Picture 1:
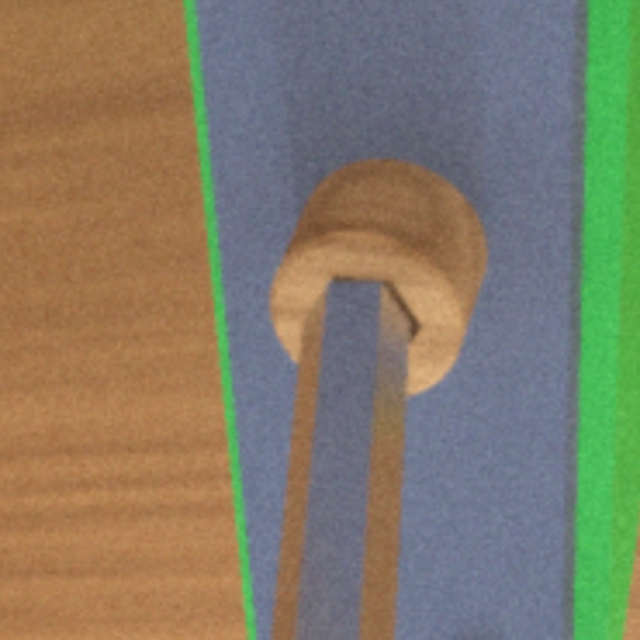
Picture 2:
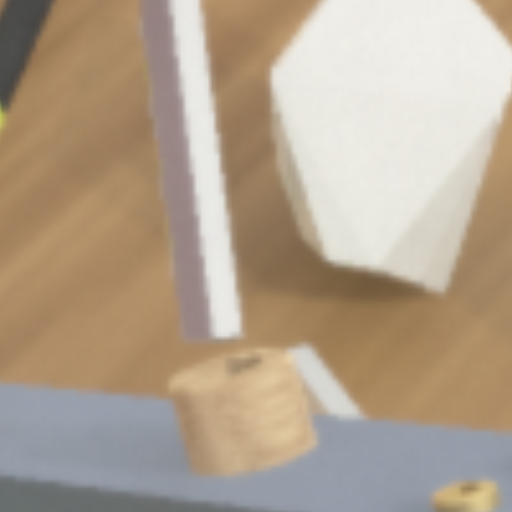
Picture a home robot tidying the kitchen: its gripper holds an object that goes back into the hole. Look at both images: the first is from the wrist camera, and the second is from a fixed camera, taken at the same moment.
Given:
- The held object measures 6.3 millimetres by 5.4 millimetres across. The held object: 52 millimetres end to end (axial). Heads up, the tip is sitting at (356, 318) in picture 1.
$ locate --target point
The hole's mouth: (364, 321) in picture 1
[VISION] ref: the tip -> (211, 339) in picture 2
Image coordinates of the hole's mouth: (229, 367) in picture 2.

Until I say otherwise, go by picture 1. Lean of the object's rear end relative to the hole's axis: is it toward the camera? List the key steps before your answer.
Tip at (356, 318)
20 mm back along its center line: (340, 532)
If it were straight, that would be at (276, 531)
The difference has a component of 18.8 px toward the camera
At about 14.27 px/mm, that's 18.8 / 14.27 = 1.3 mm
Its rear end leans asin(1.3 / 20) = 4° that way, so its tip points away from the camera
So: Yes
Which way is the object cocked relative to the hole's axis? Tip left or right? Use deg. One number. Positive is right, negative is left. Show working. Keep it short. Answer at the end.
Tip at (356, 318)
20 mm back along its center line: (340, 532)
If it were straight, that would be at (276, 531)
The difference has a component of 60.6 px right
At about 19.01 px/mm, that's 60.6 / 19.01 = 3.2 mm
Its rear end leans asin(3.2 / 20) = 9° that way, so its tip points left
So: -9
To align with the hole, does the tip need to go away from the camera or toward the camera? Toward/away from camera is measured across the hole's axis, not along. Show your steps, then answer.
Picture 1: tip at (356, 318), hole at (364, 321)
Picture 2: tip at (211, 339), hole at (229, 367)
Let g be the gap along the axis, d the offset away from picture 1's camera, and s the offset to the right in picture 1
s ≈ -0.5 mm
In picture 1 it looks 0.0 mm out along the axis: 0.59 g + 0.81 d = 0.0
In picture 2 it looks 2.8 mm out along the axis: 0.97 g - 0.22 d + 0.05 s = 2.8
Solving: g = 2.5 mm, d = -1.8 mm
So: Away
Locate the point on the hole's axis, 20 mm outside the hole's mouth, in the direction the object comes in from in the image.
(287, 529)
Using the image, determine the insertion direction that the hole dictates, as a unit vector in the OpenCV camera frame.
[0.17, -0.71, 0.68]
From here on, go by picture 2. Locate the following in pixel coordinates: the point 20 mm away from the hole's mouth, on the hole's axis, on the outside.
(172, 160)
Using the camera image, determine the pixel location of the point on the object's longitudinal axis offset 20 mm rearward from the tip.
(184, 126)
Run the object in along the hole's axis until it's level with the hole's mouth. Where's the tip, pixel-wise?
(218, 366)
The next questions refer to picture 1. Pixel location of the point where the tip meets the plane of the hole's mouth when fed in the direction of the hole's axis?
(365, 294)
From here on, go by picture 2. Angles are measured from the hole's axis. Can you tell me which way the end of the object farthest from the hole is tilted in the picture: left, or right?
Right
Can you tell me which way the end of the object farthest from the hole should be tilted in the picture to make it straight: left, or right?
Left
